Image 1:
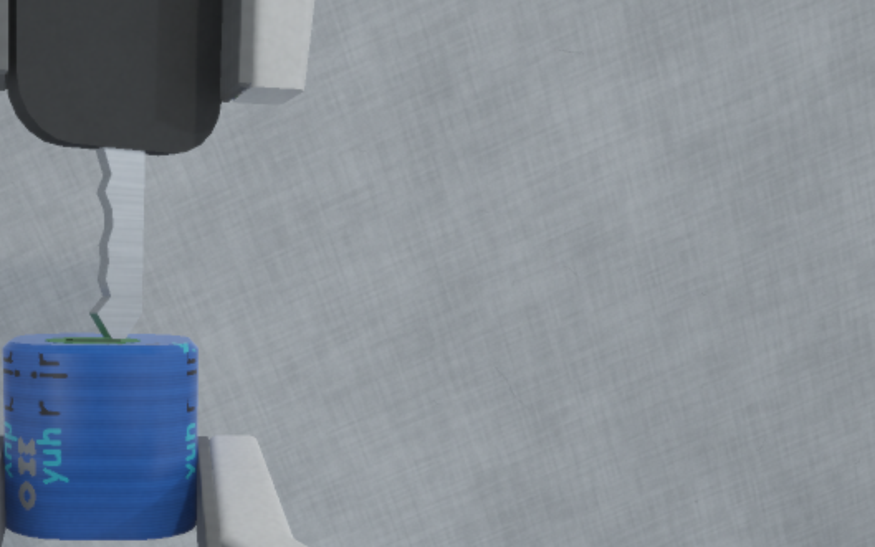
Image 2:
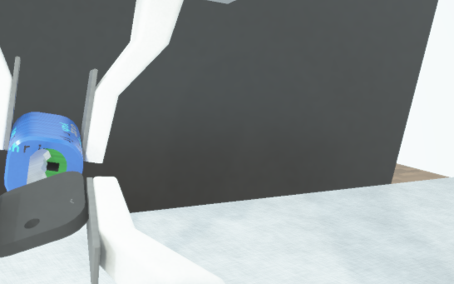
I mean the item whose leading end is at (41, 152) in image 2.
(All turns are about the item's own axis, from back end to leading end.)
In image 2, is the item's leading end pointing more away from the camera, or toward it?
away
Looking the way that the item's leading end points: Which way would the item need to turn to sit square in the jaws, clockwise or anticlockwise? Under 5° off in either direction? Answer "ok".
clockwise
